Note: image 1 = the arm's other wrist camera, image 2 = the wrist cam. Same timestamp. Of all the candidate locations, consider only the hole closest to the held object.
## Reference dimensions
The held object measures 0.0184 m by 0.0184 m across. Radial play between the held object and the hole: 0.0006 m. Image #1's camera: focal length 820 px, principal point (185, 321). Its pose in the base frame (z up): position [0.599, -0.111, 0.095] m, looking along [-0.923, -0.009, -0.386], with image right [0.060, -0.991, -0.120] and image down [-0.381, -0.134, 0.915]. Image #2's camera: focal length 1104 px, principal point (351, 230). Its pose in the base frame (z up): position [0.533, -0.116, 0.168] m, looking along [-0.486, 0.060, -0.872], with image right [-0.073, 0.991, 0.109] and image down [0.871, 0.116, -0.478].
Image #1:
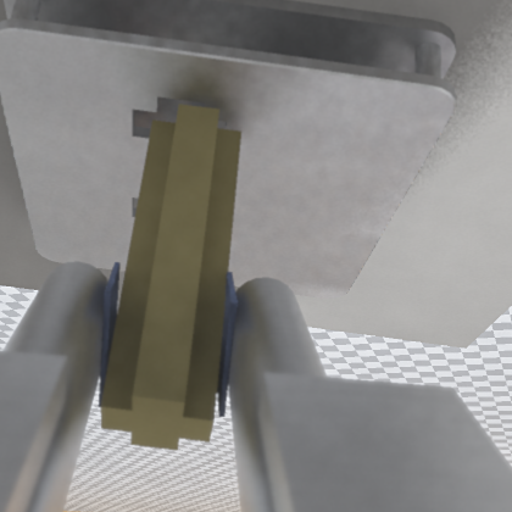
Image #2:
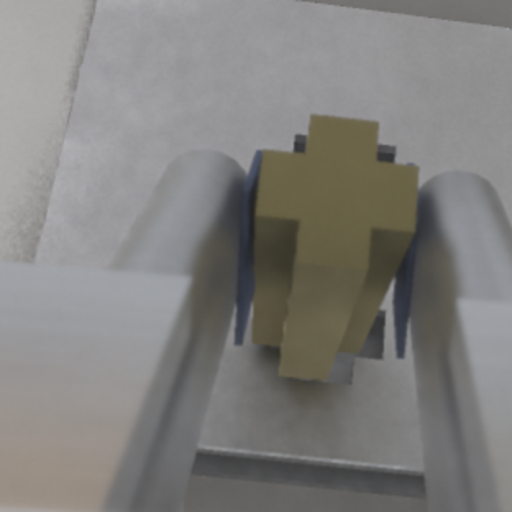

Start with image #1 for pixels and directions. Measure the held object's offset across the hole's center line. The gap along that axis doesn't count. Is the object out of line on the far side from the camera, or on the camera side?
On the camera side, 1 mm.

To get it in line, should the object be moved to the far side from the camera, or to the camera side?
To the far side from the camera, 1 mm.

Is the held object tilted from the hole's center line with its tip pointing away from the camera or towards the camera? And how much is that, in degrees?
Away, 10.1 deg
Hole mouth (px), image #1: (178, 129)
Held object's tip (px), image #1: (195, 140)
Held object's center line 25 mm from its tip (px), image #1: (182, 232)
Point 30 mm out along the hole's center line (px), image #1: (159, 254)
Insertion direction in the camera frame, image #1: [0.12, -0.91, 0.39]
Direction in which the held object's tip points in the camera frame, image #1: [0.11, -0.83, 0.54]
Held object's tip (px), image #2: (307, 325)
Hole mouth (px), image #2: (329, 328)
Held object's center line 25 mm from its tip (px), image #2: (316, 286)
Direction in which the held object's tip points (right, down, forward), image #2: [-0.09, 0.32, 0.94]
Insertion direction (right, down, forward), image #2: [-0.11, 0.48, 0.87]
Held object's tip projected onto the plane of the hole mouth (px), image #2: (306, 332)
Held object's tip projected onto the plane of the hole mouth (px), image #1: (197, 128)
